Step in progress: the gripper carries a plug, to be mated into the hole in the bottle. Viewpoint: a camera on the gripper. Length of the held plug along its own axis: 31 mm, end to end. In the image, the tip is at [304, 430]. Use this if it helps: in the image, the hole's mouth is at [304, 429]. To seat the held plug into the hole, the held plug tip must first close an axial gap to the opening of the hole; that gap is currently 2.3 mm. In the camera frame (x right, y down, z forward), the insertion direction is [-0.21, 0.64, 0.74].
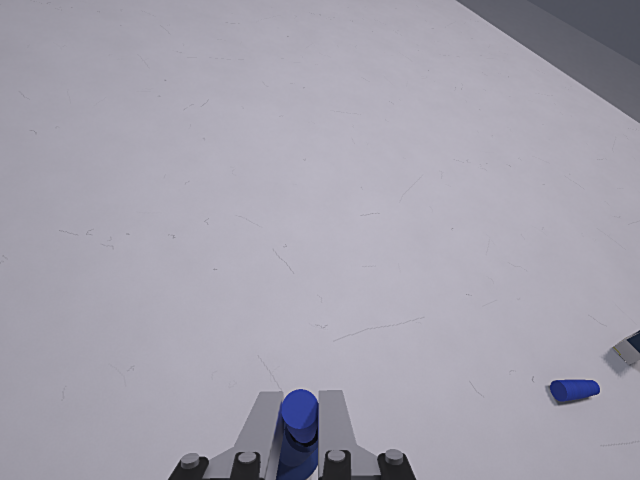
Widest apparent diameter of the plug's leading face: 25 px
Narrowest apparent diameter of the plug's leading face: 23 px
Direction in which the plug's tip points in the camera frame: [0.02, 0.65, 0.76]
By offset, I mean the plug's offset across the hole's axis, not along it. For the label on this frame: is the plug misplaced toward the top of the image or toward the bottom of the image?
Bottom
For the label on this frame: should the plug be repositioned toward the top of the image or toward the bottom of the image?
Top
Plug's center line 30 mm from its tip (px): [300, 409]
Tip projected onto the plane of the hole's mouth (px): [303, 431]
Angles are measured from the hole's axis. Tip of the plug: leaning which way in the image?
Right
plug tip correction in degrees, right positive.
-13
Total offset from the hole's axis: 1.1 mm
